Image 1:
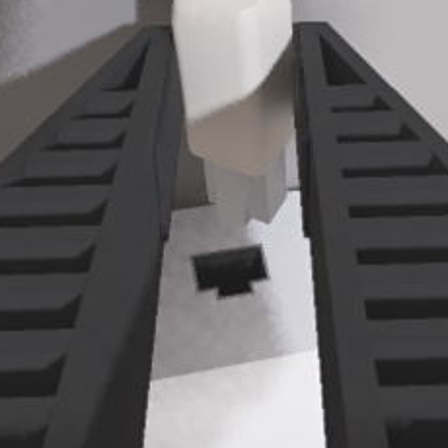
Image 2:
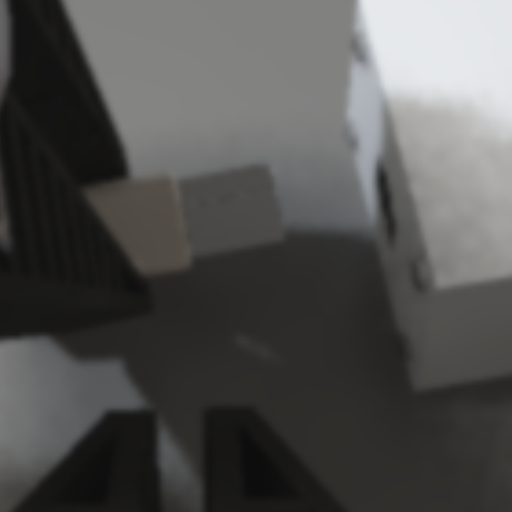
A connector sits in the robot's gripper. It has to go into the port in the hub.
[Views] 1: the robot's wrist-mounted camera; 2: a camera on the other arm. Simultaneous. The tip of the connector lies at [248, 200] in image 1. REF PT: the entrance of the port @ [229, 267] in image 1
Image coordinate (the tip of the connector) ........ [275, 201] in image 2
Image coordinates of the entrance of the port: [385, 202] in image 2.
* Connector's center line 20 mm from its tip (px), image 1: [240, 117]
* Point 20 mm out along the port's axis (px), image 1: [224, 194]
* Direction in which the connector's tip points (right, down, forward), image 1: [0.04, 0.77, 0.64]
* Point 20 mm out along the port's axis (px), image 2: [259, 223]
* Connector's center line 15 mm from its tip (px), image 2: [181, 218]
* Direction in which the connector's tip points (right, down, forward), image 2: [0.98, -0.19, 0.07]
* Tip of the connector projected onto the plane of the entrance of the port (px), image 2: [379, 183]
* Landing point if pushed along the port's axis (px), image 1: [250, 261]

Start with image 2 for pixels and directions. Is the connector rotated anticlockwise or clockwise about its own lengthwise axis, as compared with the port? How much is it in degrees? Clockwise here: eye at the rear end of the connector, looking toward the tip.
39° clockwise

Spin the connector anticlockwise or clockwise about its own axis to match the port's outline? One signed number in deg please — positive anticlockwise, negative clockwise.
+39

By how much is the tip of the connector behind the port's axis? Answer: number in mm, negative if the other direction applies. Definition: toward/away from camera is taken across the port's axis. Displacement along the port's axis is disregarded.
+2.5

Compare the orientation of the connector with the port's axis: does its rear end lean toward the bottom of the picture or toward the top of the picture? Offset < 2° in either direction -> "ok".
ok

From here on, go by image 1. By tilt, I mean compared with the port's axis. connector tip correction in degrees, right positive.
-2

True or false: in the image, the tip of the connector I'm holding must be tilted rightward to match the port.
False

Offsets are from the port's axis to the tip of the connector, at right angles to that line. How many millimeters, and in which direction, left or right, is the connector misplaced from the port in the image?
3.8 mm, right
